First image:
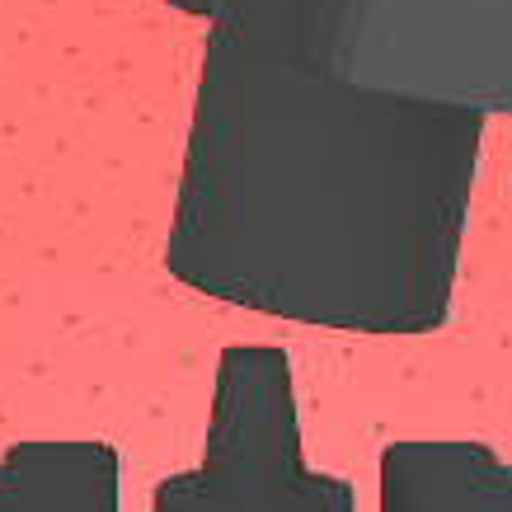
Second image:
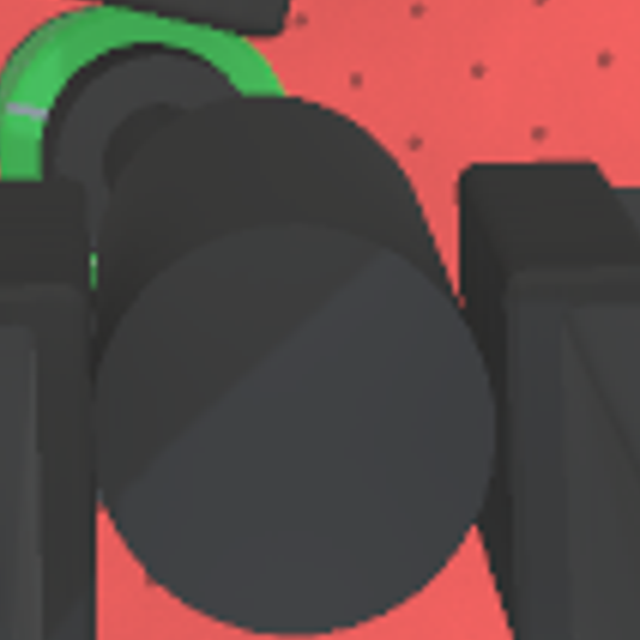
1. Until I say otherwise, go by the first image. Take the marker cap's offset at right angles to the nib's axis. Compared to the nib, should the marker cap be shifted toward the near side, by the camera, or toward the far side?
Toward the near side, 6 mm.
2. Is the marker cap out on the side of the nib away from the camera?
Yes
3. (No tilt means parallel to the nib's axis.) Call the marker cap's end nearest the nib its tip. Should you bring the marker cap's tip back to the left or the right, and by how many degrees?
The right, 11°
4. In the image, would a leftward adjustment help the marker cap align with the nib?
Yes
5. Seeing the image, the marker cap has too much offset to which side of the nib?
The right
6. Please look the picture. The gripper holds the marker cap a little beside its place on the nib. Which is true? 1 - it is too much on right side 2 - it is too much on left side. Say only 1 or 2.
1
